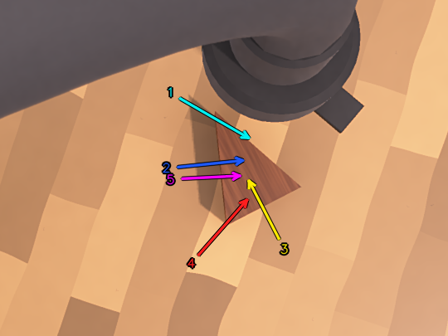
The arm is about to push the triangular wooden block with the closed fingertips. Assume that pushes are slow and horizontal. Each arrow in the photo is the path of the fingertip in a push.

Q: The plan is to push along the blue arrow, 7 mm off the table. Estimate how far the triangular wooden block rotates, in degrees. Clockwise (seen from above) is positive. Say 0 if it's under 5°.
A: 29
